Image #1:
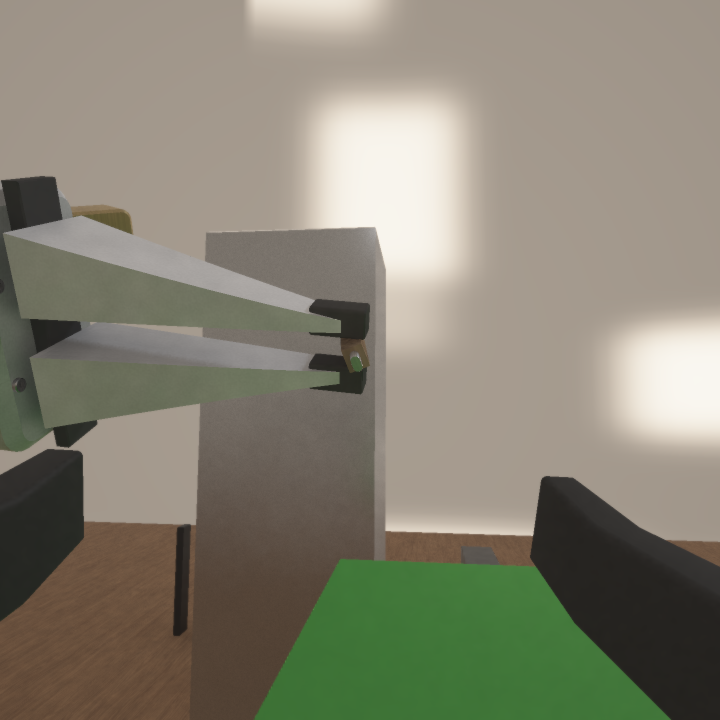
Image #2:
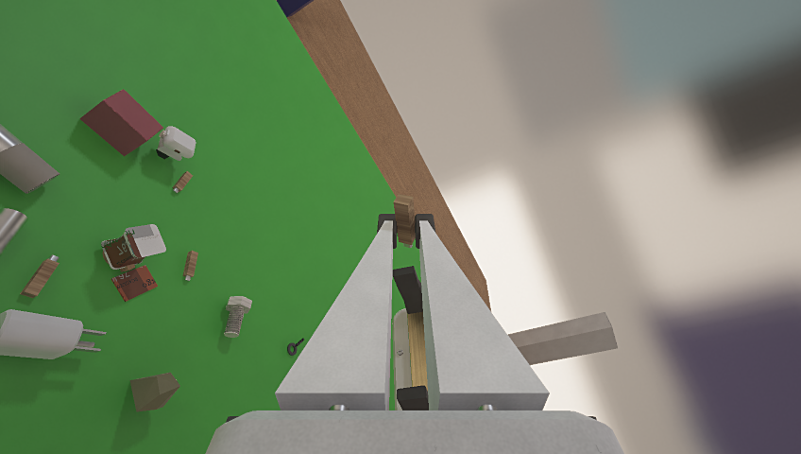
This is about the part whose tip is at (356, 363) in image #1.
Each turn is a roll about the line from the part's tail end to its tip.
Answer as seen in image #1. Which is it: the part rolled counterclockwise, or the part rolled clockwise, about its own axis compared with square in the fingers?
Counterclockwise

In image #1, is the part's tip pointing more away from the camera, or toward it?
Toward

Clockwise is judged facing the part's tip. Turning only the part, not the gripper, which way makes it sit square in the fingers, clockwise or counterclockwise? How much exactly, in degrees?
Clockwise, 23°

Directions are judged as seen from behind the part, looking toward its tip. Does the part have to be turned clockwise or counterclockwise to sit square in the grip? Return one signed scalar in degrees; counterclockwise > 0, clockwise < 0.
23
